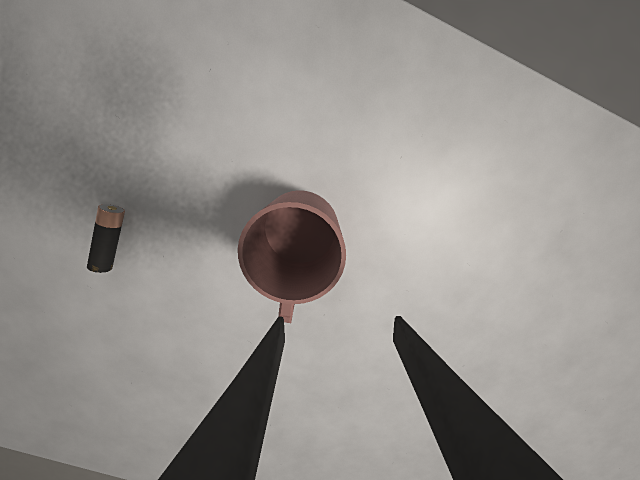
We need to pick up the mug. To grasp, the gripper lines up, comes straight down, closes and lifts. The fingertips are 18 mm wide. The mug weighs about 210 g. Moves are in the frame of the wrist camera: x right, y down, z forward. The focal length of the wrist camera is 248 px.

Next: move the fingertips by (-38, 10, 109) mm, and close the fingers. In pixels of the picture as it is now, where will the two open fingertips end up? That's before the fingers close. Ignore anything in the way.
(262, 300) and (323, 299)

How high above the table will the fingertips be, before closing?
36 mm

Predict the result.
It's held firmly, and lifts cleanly.
